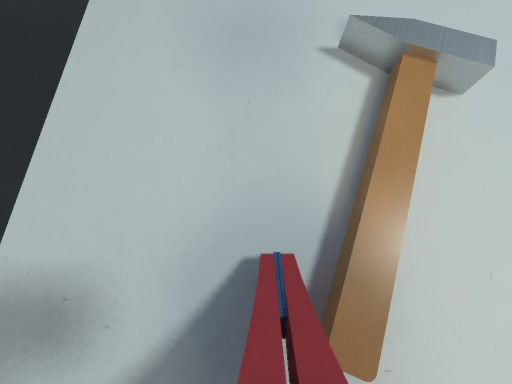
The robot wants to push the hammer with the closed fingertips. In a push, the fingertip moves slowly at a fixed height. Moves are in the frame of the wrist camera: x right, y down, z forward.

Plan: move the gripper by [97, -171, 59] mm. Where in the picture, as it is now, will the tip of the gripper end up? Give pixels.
[397, 14]

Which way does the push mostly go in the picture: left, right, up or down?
up

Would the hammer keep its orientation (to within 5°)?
No

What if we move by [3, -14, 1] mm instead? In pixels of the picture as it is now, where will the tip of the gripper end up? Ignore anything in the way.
[282, 233]
